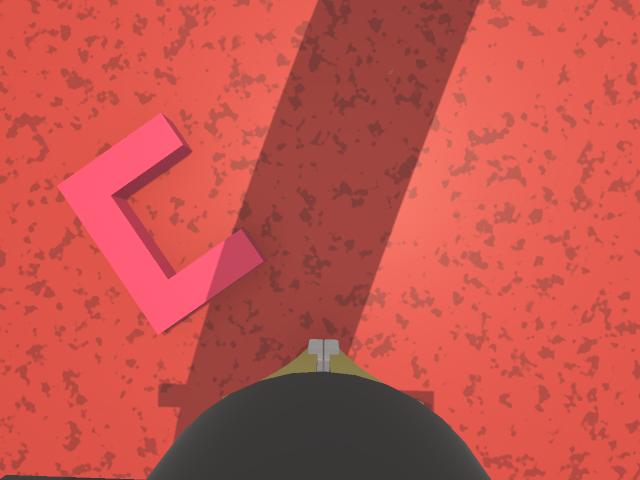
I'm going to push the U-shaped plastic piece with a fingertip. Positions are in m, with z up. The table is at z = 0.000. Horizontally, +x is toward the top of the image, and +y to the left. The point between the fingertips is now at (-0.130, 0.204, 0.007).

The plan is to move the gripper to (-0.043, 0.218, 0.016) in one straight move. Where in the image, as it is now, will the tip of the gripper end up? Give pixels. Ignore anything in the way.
(292, 175)

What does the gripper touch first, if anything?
Nothing

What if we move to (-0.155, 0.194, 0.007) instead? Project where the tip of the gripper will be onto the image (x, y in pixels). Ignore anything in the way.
(344, 407)

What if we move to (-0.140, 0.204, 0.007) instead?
(323, 377)

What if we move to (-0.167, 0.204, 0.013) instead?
(323, 441)
